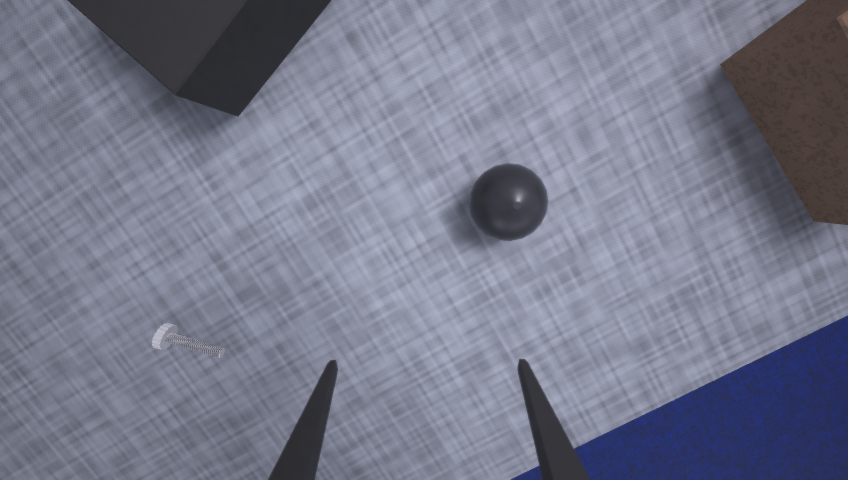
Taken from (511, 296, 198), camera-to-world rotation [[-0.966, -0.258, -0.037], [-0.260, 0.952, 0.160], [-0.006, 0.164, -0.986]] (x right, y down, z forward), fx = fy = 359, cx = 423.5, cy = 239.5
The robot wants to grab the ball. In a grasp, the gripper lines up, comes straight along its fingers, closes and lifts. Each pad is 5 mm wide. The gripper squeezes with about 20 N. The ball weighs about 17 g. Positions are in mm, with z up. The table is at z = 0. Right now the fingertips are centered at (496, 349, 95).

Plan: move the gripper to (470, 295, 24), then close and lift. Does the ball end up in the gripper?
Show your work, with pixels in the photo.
Open fingertips: (451, 202) and (567, 201)
Their height above the table: 24 mm
Way in: clear.
The fingers overlap it by 15 mm from their tips.
Width at the pads: 36 mm
Once gripped, the pads press on it about 10° from head-on.
Weight: about 17 g
Center of mass: (507, 202)
The pads can hold that.
Answer: Yes

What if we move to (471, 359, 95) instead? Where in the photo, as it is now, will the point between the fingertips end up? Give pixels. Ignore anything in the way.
(496, 410)

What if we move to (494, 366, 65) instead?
(421, 364)

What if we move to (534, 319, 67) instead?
(351, 225)

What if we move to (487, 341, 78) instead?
(459, 326)
